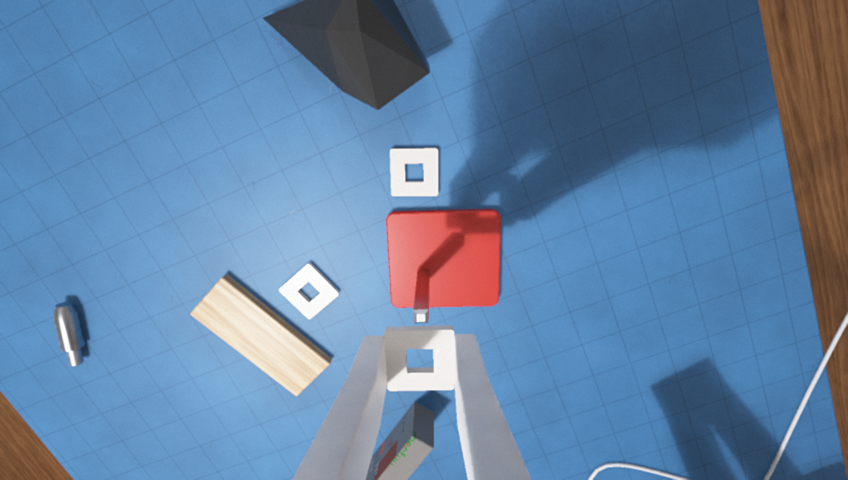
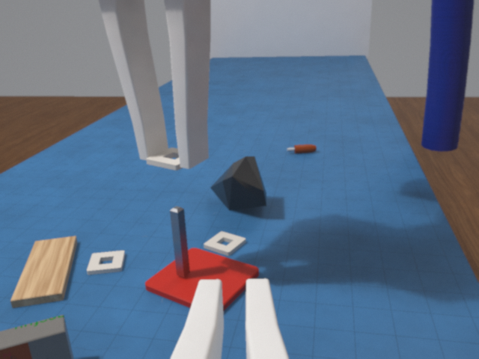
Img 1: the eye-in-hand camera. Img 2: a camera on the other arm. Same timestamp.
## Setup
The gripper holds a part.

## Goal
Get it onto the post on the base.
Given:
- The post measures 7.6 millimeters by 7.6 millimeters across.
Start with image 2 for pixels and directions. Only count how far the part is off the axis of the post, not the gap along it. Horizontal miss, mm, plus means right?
2 mm
